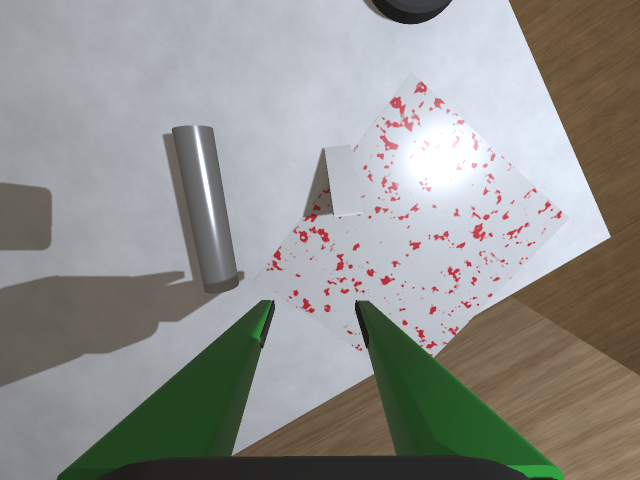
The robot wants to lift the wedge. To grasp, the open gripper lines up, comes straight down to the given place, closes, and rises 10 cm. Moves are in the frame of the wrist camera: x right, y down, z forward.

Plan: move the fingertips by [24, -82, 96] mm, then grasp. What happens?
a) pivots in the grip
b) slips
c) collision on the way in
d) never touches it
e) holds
b

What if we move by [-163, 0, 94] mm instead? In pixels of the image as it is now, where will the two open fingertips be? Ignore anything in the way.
[112, 279] and [162, 280]

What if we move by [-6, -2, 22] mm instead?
[271, 293] and [342, 293]

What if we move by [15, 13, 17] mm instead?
[303, 319] and [375, 319]

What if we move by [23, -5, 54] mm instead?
[316, 281] and [375, 281]

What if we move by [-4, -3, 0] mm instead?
[267, 298] and [348, 298]

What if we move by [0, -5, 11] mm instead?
[277, 291] and [352, 291]

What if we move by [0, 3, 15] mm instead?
[278, 304] and [351, 304]

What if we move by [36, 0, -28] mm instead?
[343, 319] and [441, 319]
